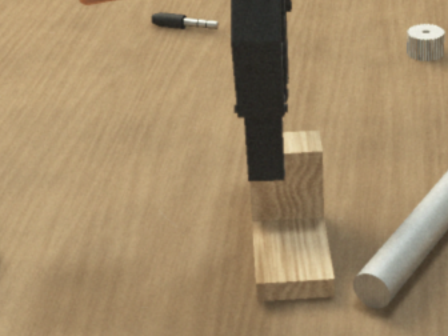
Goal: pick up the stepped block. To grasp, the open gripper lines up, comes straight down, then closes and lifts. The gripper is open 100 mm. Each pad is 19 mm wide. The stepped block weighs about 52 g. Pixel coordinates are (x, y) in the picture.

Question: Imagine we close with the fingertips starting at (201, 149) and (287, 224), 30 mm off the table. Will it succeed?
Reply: No
